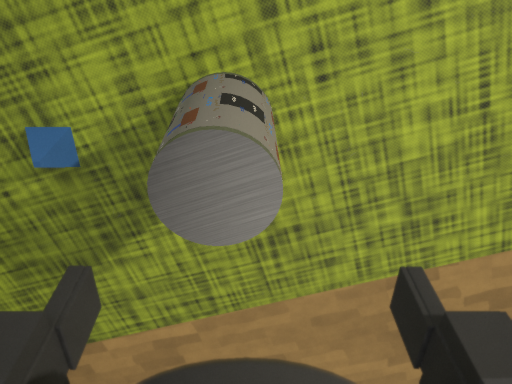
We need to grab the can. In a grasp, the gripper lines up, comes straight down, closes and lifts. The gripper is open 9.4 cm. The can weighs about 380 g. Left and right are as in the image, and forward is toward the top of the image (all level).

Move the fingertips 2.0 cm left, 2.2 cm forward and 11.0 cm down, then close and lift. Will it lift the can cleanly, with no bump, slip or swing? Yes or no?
No

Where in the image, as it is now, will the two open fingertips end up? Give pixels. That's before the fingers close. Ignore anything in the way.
(118, 103) and (298, 105)
